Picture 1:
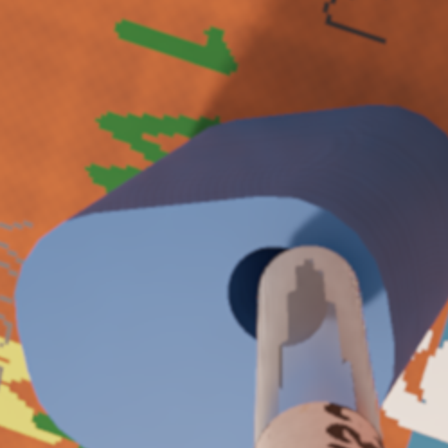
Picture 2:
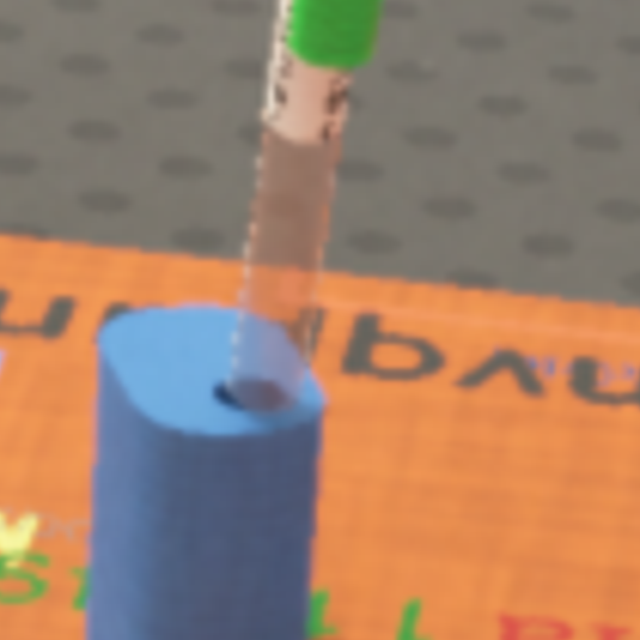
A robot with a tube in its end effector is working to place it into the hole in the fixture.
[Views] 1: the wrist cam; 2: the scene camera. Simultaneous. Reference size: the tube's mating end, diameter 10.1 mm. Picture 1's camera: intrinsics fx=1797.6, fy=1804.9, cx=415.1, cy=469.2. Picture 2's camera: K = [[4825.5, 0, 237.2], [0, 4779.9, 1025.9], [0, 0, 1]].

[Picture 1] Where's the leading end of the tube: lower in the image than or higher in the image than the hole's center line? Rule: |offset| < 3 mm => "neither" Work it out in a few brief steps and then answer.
Tip at (309, 293), hole at (277, 297)
Gap along the axis ≈ 2.4 mm
Pushed straight in, it lands at (315, 286)
Its miss has a component of 12.5 px toward the top of the picture
Scale that way ≈ 9.52 px/mm
Offset = 12.5 / 9.52 = 1.3 mm
Answer: neither

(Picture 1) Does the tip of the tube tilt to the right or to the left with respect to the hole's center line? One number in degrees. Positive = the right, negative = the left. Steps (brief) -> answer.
Tip at (309, 293)
30 mm back along its center line: (315, 388)
If it were straight, that would be at (221, 391)
The difference has a component of 90.4 px to the right
At about 11.42 px/mm, that's 90.4 / 11.42 = 7.9 mm
Its back end leans asin(7.9 / 30) = 15° that way, so its tip points to the left
Answer: -15
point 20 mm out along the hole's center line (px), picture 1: (220, 358)
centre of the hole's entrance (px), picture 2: (250, 394)
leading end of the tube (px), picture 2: (264, 391)
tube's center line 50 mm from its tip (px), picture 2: (306, 107)
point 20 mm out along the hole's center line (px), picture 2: (259, 264)
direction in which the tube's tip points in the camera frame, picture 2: [-0.10, 0.65, 0.75]
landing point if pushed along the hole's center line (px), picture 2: (263, 406)
